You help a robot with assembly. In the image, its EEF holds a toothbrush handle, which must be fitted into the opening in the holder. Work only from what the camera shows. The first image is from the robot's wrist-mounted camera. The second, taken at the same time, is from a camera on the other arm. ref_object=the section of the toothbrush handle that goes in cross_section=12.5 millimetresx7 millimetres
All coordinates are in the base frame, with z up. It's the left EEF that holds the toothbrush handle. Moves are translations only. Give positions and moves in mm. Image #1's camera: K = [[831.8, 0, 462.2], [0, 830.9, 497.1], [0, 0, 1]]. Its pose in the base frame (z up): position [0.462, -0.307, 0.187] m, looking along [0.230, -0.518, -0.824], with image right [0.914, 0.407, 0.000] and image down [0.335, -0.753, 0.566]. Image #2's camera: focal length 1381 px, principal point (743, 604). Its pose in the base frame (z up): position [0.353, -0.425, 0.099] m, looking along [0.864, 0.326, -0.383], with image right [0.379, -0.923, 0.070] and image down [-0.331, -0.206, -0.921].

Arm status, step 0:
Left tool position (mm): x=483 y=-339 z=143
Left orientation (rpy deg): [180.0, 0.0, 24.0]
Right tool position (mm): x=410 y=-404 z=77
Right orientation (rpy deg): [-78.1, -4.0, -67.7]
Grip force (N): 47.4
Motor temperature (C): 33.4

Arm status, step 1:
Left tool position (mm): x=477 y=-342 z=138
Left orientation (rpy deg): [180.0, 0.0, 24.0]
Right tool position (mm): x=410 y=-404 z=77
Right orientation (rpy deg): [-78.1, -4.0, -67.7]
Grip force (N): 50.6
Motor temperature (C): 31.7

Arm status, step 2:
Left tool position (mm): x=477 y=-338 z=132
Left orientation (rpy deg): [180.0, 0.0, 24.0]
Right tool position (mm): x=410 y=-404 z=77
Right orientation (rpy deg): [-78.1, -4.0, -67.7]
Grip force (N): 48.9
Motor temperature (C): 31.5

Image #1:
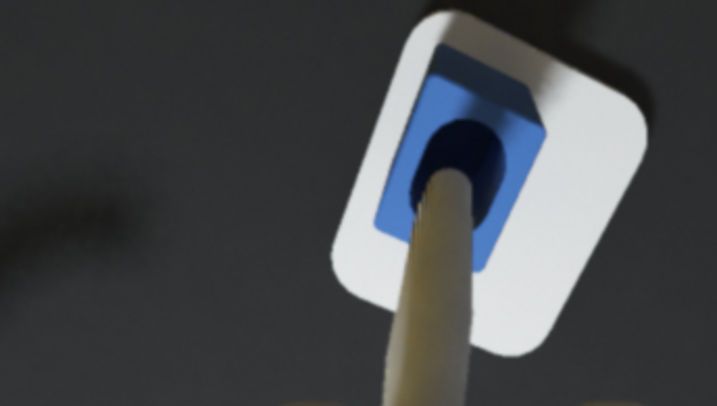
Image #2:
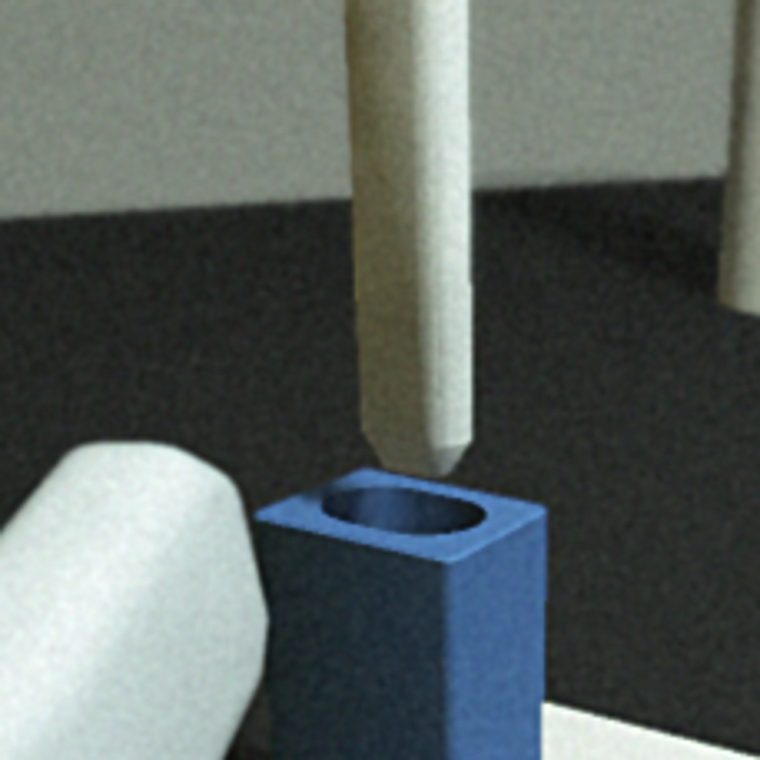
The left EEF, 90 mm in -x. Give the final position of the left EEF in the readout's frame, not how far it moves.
x=387 y=-338 z=132
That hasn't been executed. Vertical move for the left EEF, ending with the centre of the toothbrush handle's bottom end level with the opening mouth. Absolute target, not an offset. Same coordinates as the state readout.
x=477 y=-338 z=126
